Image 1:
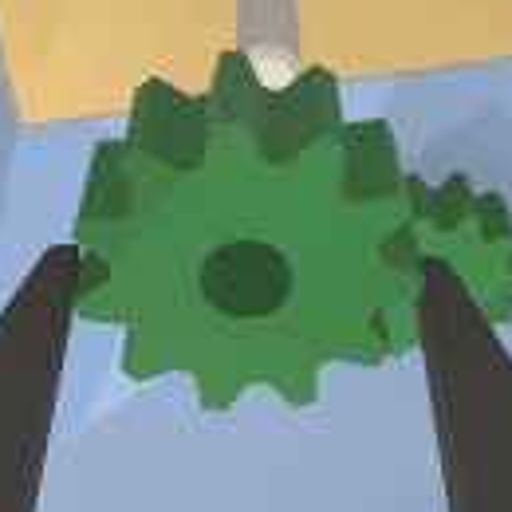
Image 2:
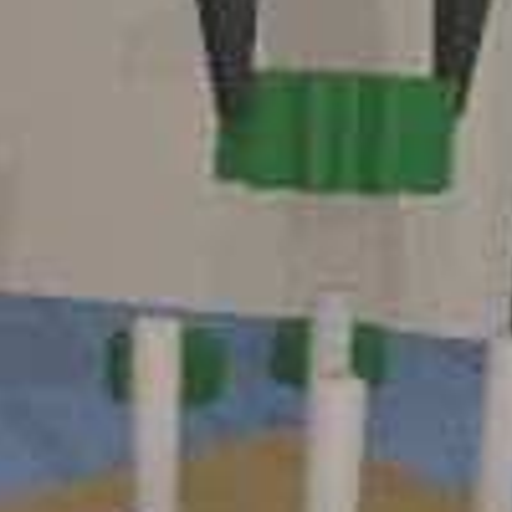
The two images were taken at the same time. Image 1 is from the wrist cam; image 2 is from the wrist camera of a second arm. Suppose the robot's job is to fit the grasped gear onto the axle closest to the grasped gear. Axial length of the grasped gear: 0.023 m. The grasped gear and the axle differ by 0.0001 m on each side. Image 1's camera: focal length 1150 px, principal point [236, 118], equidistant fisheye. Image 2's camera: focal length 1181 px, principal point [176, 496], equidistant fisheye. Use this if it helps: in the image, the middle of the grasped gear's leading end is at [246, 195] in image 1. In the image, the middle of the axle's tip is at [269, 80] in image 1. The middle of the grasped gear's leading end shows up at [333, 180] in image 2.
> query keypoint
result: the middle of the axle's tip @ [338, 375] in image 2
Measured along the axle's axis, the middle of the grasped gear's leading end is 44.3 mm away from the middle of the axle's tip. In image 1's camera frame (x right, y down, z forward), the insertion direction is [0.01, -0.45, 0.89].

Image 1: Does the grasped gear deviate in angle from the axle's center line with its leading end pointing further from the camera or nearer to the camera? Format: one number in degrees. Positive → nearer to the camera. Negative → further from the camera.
0
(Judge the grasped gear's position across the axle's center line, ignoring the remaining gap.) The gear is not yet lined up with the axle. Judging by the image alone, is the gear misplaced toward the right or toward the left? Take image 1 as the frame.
Toward the left
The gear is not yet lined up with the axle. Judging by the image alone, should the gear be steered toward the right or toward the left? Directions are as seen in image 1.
Toward the right
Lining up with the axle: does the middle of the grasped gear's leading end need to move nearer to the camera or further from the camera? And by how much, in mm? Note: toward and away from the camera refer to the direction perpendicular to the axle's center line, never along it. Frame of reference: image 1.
0.4 mm further
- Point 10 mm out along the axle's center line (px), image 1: [269, 102]
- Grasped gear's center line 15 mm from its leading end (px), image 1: [246, 247]
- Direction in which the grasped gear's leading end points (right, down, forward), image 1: [0.01, -0.45, 0.89]
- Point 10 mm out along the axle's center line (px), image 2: [340, 332]
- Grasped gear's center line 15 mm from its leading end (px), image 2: [335, 111]
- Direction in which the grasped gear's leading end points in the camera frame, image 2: [-0.02, 0.93, 0.38]
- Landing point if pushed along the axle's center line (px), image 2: [323, 377]
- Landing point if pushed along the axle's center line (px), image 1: [248, 78]
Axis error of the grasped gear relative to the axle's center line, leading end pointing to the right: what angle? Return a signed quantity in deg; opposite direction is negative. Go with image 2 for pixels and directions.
0
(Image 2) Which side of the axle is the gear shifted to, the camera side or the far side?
The camera side, 2.2 mm.
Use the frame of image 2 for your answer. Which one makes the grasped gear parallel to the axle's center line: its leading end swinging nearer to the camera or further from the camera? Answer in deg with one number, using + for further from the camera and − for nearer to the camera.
0
